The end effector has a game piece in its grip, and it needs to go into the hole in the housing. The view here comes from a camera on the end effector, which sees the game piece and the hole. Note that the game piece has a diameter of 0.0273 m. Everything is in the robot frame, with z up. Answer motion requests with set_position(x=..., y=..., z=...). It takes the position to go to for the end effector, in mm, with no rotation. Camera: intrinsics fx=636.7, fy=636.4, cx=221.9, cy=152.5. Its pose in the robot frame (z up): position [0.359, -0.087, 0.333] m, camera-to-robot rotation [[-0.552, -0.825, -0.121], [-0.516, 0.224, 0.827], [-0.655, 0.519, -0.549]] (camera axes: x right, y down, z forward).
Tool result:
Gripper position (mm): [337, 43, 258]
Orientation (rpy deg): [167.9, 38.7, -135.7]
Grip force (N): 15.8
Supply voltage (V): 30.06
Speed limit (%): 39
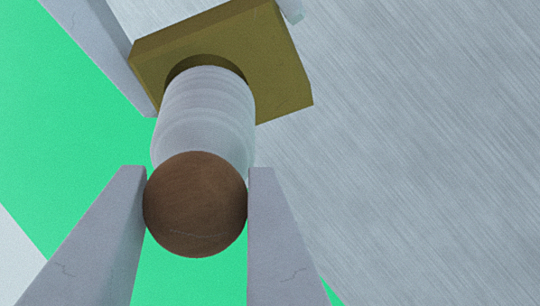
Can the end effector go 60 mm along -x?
set_position(x=277, y=43, z=258)
